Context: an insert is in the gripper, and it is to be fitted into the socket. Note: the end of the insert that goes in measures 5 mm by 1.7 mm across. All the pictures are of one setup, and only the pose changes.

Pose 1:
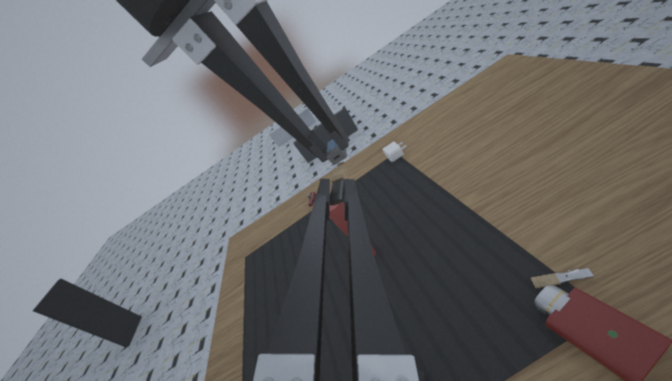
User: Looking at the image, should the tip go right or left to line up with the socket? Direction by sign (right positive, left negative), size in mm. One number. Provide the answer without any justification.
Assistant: -3.3
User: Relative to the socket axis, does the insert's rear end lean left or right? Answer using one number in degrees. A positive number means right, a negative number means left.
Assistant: -3
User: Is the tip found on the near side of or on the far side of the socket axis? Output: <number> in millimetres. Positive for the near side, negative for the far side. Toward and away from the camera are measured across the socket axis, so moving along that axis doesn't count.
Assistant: 1.7
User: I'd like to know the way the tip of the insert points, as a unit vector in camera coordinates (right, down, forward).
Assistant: [0.08, -0.61, 0.79]

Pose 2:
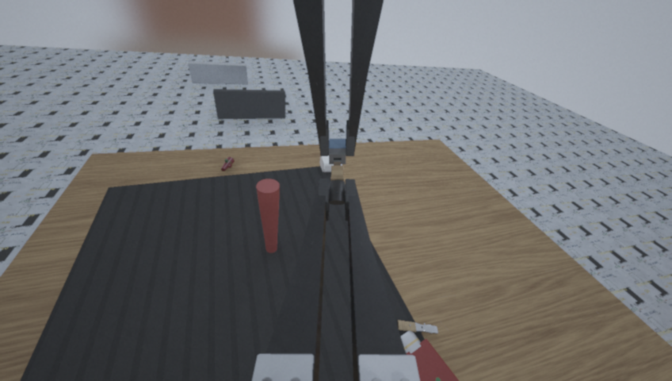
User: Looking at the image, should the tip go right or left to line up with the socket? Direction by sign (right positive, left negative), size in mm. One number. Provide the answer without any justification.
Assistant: 0.0
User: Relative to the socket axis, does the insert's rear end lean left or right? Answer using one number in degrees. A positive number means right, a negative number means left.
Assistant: 0
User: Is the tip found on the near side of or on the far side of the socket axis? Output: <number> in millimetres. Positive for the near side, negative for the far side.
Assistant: 0.0
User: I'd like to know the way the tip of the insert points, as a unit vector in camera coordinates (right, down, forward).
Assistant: [0.01, -0.62, 0.79]

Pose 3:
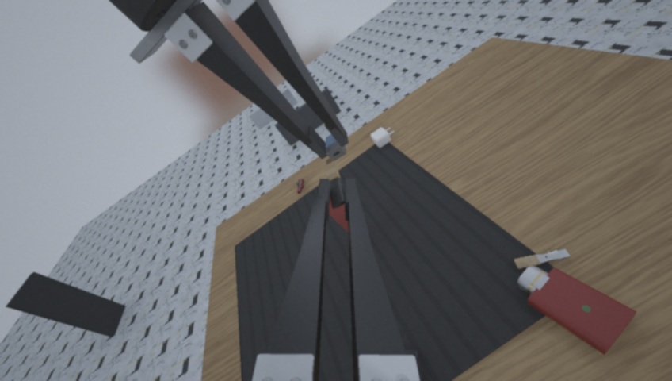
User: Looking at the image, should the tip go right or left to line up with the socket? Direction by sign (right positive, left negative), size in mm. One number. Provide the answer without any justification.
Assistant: 5.4
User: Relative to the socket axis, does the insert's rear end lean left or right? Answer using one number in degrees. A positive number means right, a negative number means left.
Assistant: 6
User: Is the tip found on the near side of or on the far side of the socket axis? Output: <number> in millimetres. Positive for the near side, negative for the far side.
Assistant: 4.1
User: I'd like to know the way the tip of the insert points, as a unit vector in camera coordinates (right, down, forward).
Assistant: [-0.16, -0.70, 0.70]

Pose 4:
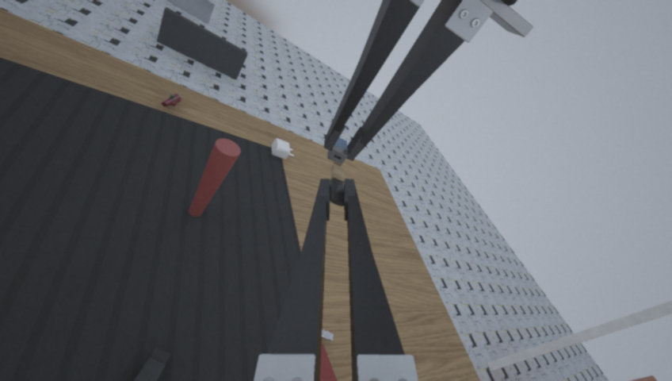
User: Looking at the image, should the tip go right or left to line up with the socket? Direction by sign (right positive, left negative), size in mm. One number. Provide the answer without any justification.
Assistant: 0.0
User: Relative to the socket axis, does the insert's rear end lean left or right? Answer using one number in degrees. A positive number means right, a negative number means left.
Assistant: 0
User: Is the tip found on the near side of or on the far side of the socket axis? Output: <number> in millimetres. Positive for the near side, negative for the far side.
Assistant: 0.3
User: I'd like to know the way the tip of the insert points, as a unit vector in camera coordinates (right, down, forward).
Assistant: [0.01, -0.62, 0.79]

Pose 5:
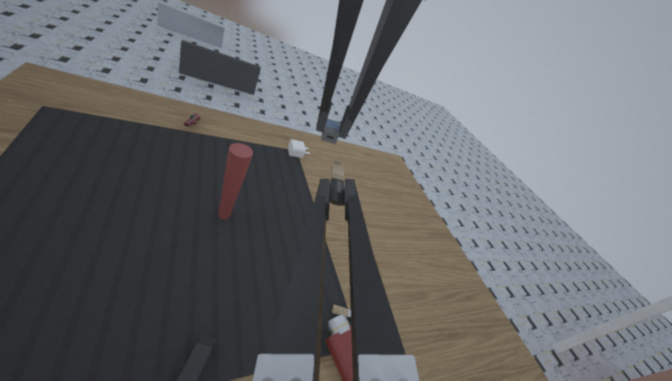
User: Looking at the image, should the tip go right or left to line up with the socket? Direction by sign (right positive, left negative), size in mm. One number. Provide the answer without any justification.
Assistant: -5.9
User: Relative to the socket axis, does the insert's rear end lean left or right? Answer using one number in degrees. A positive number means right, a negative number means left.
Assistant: 0
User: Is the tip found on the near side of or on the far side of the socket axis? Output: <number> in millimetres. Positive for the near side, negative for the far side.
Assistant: -4.4
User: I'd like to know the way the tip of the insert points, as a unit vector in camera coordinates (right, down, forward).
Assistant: [0.00, -0.64, 0.77]

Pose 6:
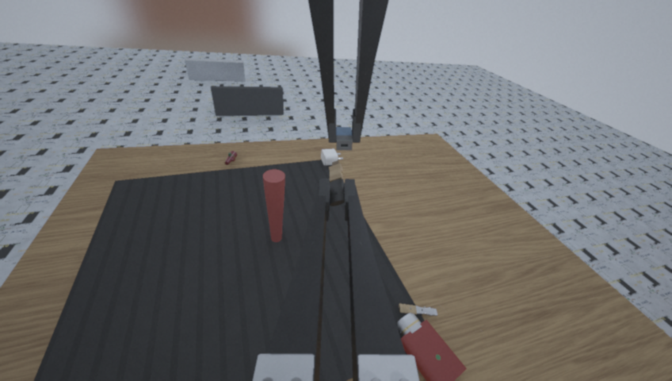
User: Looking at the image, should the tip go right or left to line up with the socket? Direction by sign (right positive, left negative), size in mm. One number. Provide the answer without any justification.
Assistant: 7.0
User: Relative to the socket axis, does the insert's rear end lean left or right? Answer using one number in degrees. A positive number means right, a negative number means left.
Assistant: 1
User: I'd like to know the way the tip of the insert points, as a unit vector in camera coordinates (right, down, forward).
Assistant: [-0.03, -0.64, 0.77]

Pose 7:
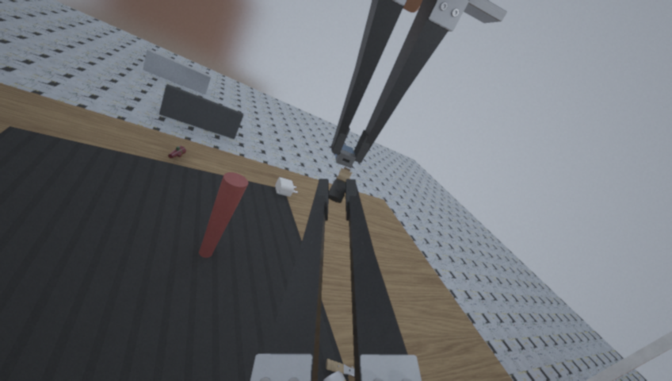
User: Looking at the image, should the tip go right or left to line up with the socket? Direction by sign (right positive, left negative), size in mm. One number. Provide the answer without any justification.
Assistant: 0.5
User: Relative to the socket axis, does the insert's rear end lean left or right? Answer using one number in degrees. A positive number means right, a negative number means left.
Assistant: -15
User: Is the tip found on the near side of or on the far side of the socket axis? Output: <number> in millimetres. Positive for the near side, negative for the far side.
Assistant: -1.8
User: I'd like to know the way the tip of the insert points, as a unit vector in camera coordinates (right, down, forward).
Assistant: [0.21, -0.47, 0.86]
